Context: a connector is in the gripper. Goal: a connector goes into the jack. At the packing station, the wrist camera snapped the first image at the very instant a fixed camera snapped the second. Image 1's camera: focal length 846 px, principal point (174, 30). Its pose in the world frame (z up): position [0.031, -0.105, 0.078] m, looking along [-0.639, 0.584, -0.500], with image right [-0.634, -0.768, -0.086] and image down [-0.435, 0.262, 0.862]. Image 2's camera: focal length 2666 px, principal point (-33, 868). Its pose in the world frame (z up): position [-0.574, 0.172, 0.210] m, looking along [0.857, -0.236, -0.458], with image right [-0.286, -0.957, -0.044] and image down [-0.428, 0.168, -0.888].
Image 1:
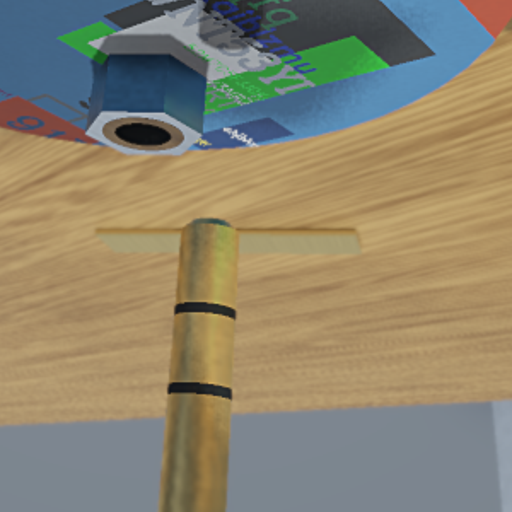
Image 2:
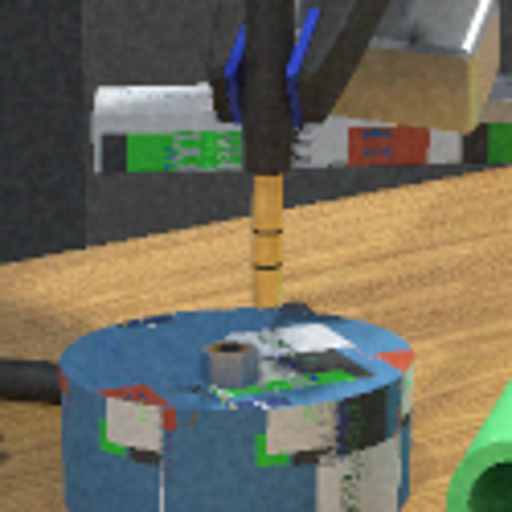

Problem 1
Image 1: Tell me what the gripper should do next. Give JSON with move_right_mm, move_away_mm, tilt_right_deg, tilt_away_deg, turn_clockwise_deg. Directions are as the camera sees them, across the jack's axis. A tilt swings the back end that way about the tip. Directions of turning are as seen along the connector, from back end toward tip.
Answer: {"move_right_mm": -8.4, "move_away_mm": 0.4, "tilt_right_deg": 0, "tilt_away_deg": 0, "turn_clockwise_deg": 0}
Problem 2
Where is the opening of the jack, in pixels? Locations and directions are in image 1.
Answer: (143, 134)
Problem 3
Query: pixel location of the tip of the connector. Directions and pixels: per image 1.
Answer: (210, 224)
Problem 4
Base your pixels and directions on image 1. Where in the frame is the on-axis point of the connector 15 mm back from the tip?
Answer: (201, 371)
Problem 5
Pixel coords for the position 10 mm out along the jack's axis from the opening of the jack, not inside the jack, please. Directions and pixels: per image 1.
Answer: (133, 219)
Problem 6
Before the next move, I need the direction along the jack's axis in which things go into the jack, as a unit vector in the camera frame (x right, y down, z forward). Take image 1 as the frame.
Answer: [0.09, -0.86, 0.50]
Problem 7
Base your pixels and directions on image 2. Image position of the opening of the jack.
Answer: (229, 348)
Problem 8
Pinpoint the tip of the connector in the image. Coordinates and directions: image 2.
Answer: (266, 307)
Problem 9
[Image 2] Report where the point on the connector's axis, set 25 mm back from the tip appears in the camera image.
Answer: (267, 192)
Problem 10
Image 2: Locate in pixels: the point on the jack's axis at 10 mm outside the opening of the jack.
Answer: (229, 304)
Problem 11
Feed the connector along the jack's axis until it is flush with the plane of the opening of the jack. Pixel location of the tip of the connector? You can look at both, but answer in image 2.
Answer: (266, 351)
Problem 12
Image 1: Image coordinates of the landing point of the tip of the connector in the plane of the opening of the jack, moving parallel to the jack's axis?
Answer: (216, 139)
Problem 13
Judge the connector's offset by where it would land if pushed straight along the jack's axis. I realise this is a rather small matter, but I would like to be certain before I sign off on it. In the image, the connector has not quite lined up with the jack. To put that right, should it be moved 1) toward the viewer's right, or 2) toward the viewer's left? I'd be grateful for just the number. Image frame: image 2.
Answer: 2
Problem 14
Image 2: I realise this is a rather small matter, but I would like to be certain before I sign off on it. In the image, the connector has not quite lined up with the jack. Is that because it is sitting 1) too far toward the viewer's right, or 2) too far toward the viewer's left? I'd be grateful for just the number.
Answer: 1
